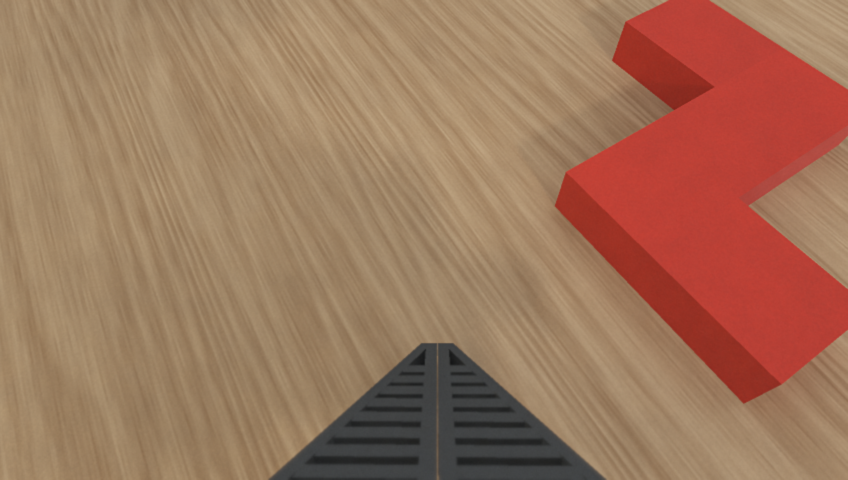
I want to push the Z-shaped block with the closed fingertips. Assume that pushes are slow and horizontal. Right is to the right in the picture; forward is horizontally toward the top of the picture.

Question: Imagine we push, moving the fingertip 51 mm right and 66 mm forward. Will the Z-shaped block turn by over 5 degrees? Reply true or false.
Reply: true

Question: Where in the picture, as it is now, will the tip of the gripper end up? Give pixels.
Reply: [611, 130]

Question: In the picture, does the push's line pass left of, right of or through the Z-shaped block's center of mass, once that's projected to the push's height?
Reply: Left of it
